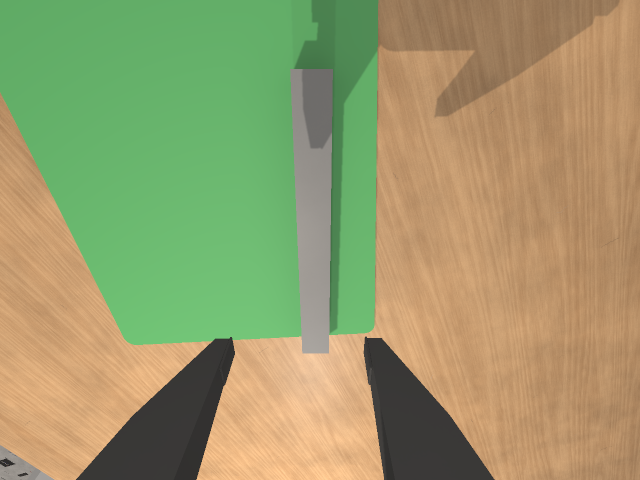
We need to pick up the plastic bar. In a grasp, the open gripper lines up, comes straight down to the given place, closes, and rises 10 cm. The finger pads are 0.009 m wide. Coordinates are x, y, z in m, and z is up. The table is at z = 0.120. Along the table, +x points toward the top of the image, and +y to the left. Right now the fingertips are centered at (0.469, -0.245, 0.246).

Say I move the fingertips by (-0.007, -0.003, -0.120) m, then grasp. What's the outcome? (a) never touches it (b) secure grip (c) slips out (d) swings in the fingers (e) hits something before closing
b

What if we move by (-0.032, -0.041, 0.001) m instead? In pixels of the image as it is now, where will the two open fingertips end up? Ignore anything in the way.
(332, 398) and (450, 398)

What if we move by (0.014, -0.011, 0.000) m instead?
(256, 319) and (394, 318)

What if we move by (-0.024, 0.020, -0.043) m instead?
(223, 318) and (317, 318)

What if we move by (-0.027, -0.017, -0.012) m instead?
(282, 366) and (392, 365)
